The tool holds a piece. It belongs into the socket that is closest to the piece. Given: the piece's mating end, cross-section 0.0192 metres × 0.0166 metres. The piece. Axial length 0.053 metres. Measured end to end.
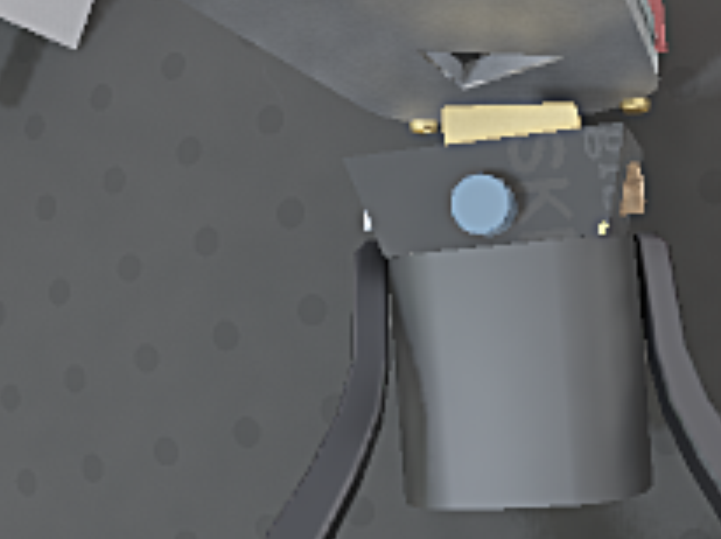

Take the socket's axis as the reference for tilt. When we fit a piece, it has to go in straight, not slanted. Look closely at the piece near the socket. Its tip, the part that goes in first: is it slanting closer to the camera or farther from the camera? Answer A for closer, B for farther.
A

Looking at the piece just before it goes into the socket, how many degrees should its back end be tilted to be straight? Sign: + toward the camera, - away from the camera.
+3°

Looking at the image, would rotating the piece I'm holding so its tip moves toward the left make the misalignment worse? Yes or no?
Yes

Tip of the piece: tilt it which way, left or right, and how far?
3° to the right

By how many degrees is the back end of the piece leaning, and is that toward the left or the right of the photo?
3°, toward the right.

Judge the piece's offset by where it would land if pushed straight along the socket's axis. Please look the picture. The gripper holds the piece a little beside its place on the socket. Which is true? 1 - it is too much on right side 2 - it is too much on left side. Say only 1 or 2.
1

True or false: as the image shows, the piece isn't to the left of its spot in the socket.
True
